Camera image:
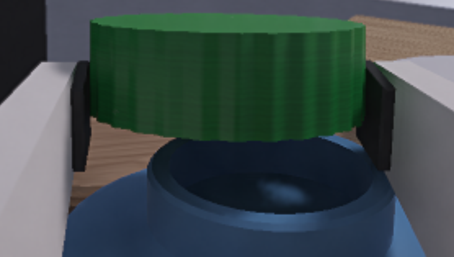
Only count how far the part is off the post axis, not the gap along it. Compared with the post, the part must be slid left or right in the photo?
Right
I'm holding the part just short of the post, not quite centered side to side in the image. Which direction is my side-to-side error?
Leftward.
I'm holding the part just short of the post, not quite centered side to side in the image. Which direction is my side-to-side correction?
Rightward.
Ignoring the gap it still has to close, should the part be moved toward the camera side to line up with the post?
Yes
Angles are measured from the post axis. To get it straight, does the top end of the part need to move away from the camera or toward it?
Toward
